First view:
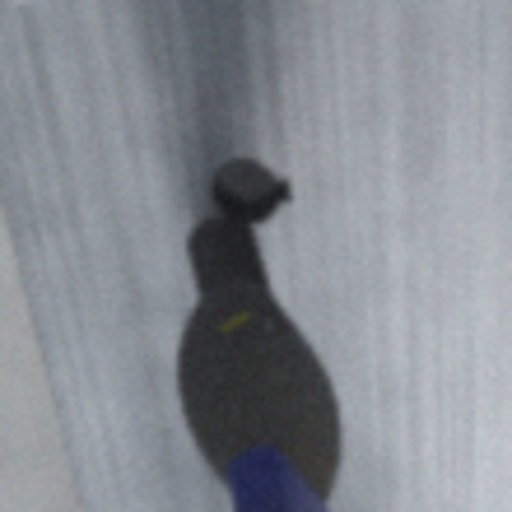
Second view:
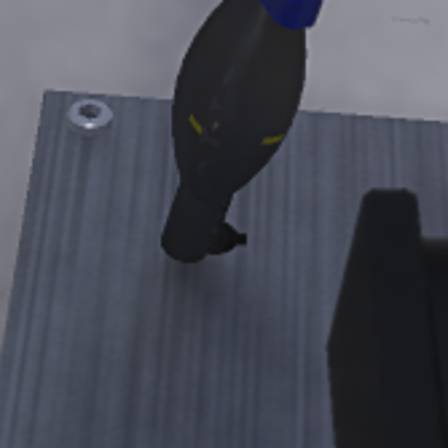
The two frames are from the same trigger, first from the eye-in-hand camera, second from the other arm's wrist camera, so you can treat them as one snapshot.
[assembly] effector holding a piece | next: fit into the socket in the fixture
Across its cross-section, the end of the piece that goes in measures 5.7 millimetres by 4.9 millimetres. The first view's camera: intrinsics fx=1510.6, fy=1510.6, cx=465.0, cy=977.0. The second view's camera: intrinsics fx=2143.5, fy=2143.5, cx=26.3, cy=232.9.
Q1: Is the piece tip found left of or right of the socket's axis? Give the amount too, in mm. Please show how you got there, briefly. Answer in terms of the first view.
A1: Tip at (216, 245), socket at (246, 192)
Gap along the axis ≈ 1.3 mm
Pushed straight in, it lands at (217, 235)
Its miss has a component of 27.6 px left
Scale that way ≈ 12.73 px/mm
Offset = 27.6 / 12.73 = 2.2 mm
Final answer: left, 2.2 mm

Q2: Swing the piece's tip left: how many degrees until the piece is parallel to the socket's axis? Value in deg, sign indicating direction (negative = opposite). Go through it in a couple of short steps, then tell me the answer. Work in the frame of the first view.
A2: Tip at (216, 245)
30 mm back along its center line: (282, 487)
If it were straight, that would be at (203, 496)
The difference has a component of 79.1 px right
At about 14.48 px/mm, that's 79.1 / 14.48 = 5.5 mm
Its rear end leans asin(5.5 / 30) = 11° that way, so its tip points left
Final answer: -11

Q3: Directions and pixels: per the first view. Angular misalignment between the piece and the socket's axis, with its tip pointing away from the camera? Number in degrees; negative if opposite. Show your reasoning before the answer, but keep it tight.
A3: If it were straight, the piece would be seen about 32° from end-on
It's seen about 31° from end-on
Its rear end leans 32 - 31 = 1° toward the camera, so its tip points away from the camera
Final answer: 1

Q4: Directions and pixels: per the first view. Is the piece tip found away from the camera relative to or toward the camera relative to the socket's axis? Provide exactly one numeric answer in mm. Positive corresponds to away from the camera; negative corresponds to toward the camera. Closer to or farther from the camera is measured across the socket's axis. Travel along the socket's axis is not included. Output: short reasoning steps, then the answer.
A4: The first view: tip at (216, 245), socket at (246, 192)
The second view: tip at (183, 246), socket at (211, 236)
Let g be the gap along the axis, d the offset away from the first view's camera, and s the offset to the right in the first view
s ≈ -2.2 mm
In the first view it looks 4.0 mm out along the axis: 0.51 g + 0.86 d + 0.01 s = 4.0
In the second view it looks -1.3 mm out along the axis: 0.75 g - 0.65 d - 0.1 s = -1.3
Solving: g = 1.3 mm, d = 3.9 mm
Final answer: 3.9

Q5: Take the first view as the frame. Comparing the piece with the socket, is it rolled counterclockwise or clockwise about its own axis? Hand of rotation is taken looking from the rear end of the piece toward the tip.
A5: counterclockwise

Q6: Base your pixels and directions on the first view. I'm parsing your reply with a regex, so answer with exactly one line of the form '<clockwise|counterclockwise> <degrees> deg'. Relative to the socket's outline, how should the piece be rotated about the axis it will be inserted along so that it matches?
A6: clockwise 28 deg
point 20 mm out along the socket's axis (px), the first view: (240, 349)
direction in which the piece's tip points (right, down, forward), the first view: [-0.24, -0.82, 0.52]
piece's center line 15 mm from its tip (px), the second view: (223, 133)
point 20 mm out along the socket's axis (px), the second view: (227, 79)
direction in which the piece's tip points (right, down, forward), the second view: [-0.20, 0.72, 0.66]
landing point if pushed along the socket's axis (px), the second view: (182, 256)
